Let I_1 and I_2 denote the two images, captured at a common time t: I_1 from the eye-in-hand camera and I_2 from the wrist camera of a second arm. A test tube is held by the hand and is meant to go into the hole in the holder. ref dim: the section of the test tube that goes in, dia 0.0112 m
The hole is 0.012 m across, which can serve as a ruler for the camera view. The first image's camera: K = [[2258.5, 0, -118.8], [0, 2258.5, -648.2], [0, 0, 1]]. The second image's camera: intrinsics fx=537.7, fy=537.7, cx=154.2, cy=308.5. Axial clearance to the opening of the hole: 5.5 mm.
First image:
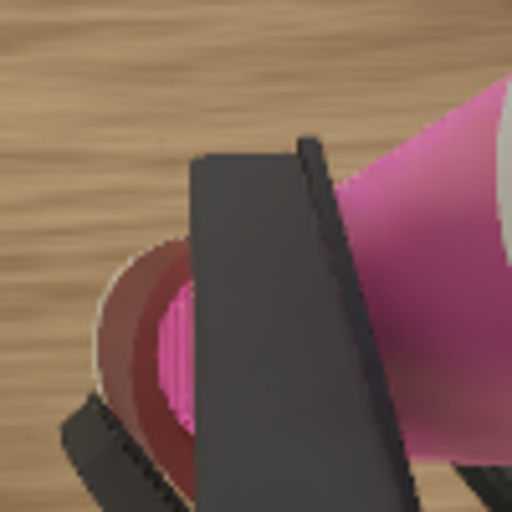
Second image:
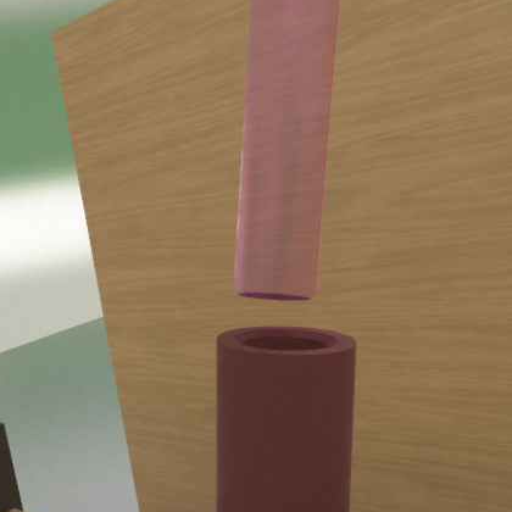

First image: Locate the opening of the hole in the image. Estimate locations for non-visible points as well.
(275, 376)
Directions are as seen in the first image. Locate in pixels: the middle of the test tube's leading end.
(245, 359)
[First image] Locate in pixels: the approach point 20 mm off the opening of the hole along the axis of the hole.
(318, 391)
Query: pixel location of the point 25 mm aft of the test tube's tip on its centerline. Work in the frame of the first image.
(307, 342)
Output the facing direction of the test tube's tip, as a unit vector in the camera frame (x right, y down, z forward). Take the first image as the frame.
[0.02, 0.44, 0.90]
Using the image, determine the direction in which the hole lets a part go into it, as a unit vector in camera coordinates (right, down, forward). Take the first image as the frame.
[0.04, 0.38, 0.92]
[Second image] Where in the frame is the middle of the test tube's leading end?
(273, 296)
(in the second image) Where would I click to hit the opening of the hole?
(284, 338)
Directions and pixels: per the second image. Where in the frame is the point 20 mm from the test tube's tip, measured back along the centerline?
(283, 149)
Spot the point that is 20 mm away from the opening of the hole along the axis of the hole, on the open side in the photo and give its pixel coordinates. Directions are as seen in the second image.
(287, 189)
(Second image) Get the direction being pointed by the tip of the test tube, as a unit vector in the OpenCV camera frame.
[-0.04, 0.99, 0.12]
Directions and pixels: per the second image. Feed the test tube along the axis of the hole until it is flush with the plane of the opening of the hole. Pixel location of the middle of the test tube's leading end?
(272, 335)
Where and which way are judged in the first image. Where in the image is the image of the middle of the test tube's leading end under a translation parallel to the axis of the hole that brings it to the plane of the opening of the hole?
(236, 356)
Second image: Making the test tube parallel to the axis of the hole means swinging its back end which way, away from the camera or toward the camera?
Toward
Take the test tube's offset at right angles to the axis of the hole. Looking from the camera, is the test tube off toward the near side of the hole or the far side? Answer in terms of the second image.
Far side
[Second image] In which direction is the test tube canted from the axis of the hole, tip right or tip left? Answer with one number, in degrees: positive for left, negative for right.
3
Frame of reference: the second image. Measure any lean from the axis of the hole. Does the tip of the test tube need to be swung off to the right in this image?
Yes.
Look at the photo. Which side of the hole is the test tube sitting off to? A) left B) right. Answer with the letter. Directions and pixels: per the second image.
A
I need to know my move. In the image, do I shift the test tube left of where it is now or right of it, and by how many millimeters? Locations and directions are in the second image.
Right of it, 2 mm
